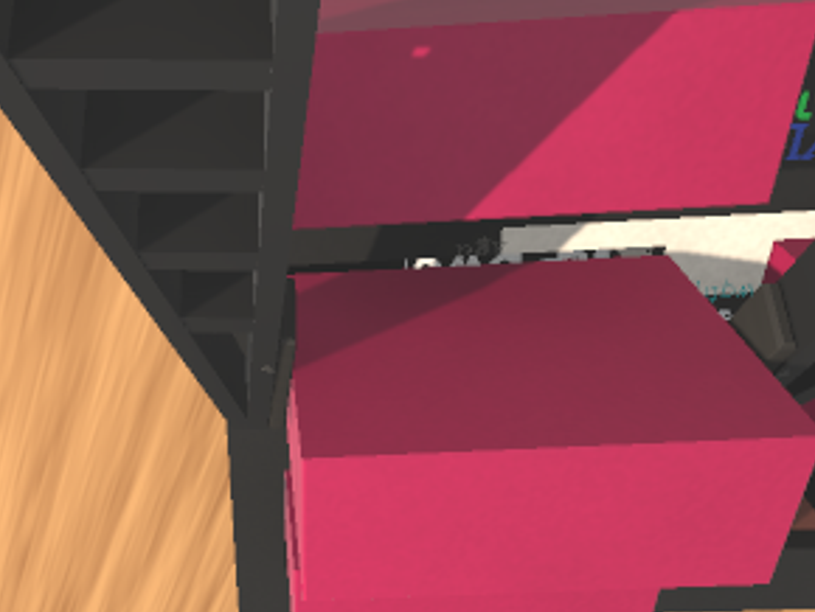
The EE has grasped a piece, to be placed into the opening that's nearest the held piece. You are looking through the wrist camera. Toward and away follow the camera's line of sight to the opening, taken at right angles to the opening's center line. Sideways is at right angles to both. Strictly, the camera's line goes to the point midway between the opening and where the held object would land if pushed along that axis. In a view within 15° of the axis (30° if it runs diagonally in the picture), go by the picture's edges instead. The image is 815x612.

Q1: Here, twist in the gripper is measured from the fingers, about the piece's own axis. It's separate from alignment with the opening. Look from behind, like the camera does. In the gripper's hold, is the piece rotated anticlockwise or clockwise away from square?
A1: It's rotated anticlockwise by 4 degrees.
